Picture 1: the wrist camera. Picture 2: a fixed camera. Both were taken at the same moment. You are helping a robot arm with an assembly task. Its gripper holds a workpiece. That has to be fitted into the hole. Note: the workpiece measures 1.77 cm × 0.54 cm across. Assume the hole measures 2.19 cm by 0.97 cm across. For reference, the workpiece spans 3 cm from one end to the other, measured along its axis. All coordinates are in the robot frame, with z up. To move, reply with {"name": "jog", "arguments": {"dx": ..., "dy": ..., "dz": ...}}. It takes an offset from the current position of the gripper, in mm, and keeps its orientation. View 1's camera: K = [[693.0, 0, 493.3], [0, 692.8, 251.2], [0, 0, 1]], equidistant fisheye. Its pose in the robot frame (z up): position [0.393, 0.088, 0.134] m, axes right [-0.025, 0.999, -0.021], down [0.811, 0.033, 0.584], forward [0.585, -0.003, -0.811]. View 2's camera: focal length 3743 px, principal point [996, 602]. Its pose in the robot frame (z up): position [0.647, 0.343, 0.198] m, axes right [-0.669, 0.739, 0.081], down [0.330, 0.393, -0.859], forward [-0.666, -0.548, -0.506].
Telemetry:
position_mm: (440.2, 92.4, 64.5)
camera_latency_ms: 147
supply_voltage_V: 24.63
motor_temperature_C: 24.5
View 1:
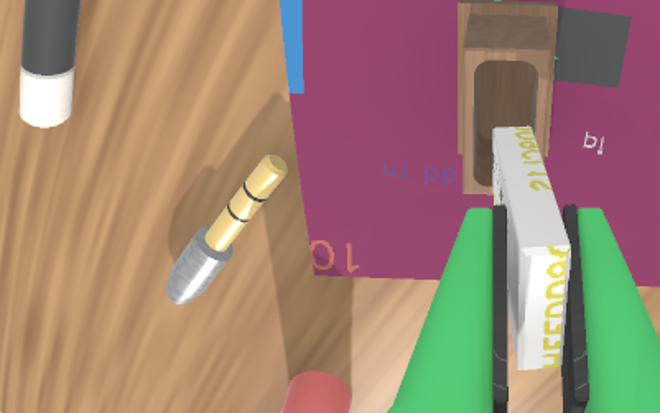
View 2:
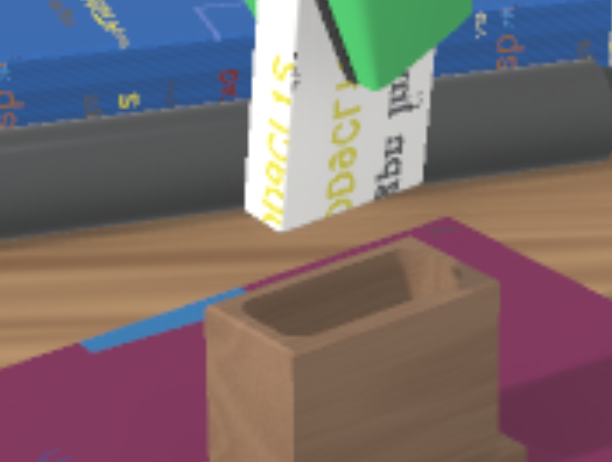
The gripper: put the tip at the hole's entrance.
{"name": "jog", "arguments": {"dx": -3.3, "dy": -1.2, "dz": -11.0}}
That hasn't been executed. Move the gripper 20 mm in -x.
{"name": "jog", "arguments": {"dx": -20.0, "dy": 0.0, "dz": 0.0}}
